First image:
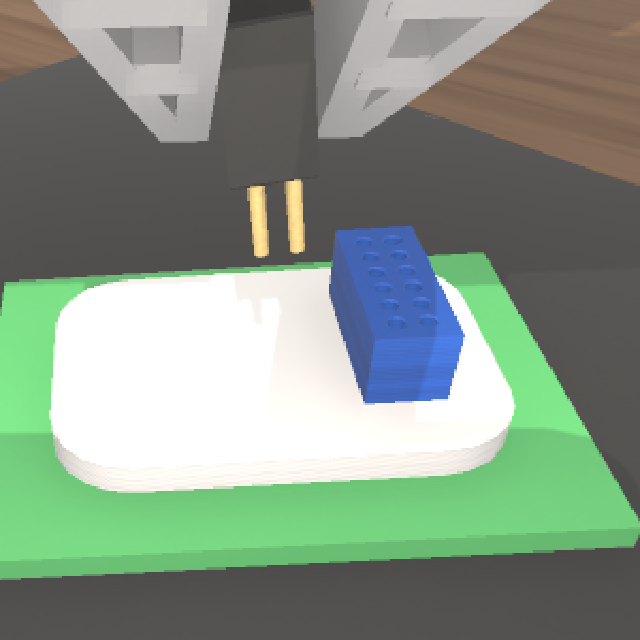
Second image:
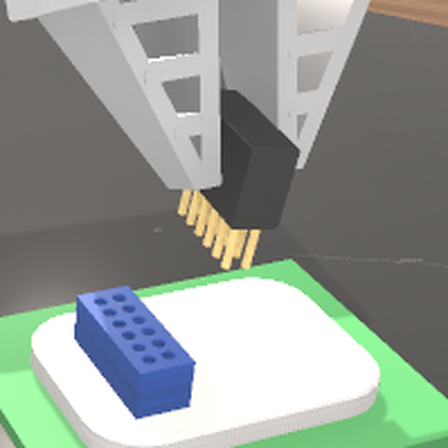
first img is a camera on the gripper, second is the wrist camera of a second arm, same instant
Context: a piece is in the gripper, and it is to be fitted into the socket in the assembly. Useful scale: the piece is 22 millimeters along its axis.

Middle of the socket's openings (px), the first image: (395, 278)
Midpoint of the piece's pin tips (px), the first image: (276, 208)
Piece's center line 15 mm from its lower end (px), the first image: (265, 58)
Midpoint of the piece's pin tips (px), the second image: (212, 239)
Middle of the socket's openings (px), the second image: (134, 327)
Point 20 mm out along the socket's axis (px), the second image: (144, 220)
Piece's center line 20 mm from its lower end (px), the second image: (242, 127)
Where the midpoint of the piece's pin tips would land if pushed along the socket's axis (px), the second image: (204, 299)
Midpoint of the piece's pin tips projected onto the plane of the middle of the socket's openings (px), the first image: (269, 303)
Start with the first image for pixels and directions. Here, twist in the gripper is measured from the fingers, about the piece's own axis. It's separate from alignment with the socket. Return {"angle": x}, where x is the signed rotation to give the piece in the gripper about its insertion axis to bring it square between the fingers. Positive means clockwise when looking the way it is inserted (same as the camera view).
{"angle": -6}
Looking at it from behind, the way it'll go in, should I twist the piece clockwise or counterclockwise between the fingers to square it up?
counterclockwise
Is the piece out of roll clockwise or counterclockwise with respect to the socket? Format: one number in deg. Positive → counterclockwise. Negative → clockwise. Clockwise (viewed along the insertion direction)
-6
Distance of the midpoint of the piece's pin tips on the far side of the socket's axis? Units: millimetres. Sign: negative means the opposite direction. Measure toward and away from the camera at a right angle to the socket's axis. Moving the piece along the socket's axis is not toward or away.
-7.2
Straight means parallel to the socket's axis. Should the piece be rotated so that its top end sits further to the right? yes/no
yes
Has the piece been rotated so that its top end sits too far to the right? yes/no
no
